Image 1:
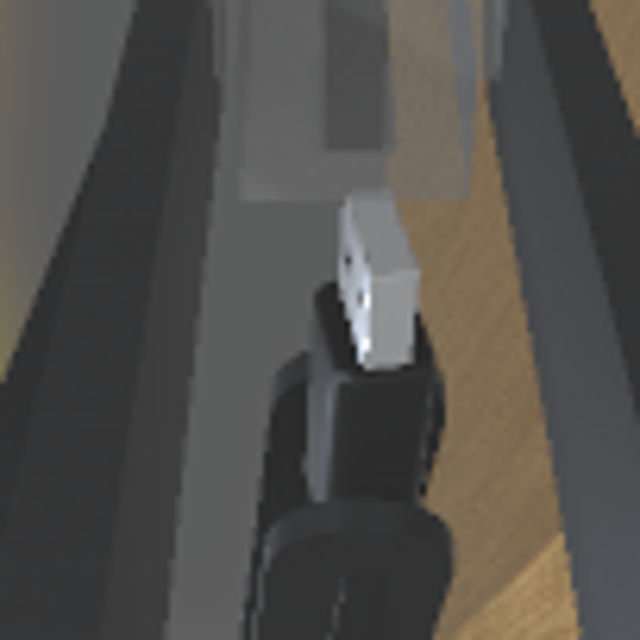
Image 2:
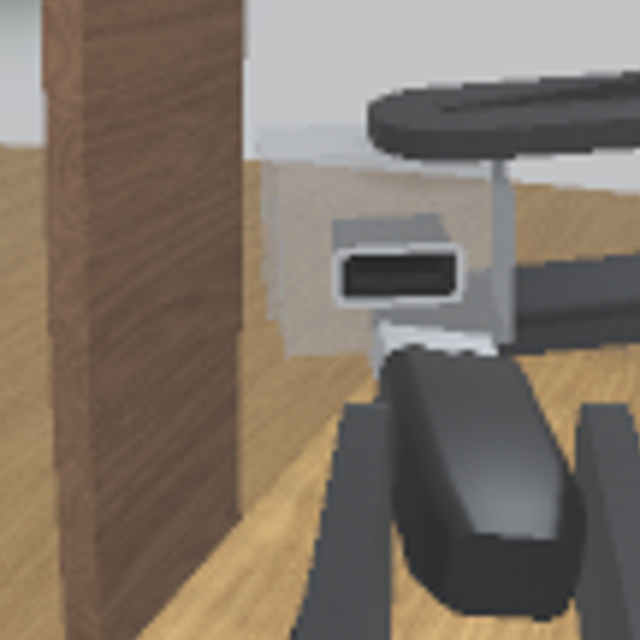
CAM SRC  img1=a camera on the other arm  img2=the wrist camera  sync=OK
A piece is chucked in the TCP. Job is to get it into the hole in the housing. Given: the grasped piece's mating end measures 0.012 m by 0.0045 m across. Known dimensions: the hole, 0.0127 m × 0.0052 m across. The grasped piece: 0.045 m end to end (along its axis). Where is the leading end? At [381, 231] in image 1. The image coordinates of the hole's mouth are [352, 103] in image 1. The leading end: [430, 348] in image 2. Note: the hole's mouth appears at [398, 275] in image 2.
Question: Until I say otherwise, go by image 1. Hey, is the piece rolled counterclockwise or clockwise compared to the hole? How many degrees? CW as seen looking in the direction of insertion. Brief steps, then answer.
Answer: Across its leading end, its midline runs from [356, 234] to [405, 228]
Matched to the hole, that would run from [356, 230] to [405, 231]
So it's rolled about 11° clockwise
Final answer: clockwise, 11°

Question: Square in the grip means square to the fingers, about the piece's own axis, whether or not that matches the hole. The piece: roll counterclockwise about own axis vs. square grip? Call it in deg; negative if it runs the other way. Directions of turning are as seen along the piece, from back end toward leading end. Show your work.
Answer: Across its leading end, its midline runs from [356, 234] to [405, 228]
Square in the fingers, that would run from [356, 230] to [405, 232]
So it's rolled about 11° clockwise
Final answer: -11

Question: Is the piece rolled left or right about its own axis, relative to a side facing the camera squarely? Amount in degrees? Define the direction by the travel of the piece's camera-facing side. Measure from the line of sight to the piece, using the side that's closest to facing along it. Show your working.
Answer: Across its leading end, its midline runs from [356, 234] to [405, 228]
Square to the camera, that would run from [356, 229] to [405, 233]
So it's rolled about 15° right
Final answer: right, 15°

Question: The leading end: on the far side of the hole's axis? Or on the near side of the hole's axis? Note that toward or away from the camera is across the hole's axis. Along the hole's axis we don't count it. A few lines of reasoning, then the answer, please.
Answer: Image 1: leading end at [381, 231], hole at [352, 103]
Image 2: leading end at [430, 348], hole at [398, 275]
Let g be the gap along the axis, d the offset away from image 1's camera, and s the offset to the right in image 1
s ≈ 2.8 mm
In image 1 it looks 11.7 mm out along the axis: 0.79 g - 0.61 d + 0.01 s = 11.7
In image 2 it looks 0.9 mm across the axis (right is positive): -0.98 d - 0.22 s = 0.9
Solving: g = 13.6 mm, d = -1.5 mm
Final answer: near side

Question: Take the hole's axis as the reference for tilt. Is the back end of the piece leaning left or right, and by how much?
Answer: Left, 2°

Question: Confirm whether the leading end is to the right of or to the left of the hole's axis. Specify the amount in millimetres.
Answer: right, 2.8 mm
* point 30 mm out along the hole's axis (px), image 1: [349, 343]
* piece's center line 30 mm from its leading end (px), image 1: [364, 445]
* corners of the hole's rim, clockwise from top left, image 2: [340, 256], [456, 250], [456, 294], [341, 300]
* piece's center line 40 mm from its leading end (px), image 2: [500, 545]
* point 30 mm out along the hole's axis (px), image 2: [435, 398]
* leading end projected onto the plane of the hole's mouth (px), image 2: [413, 297]
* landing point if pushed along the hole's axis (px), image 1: [384, 115]

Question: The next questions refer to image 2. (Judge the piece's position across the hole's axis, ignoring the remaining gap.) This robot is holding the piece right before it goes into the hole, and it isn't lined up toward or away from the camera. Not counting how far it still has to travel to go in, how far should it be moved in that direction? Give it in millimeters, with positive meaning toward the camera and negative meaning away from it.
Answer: +3.0 mm

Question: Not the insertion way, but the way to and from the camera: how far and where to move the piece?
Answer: 3.0 mm closer to the camera
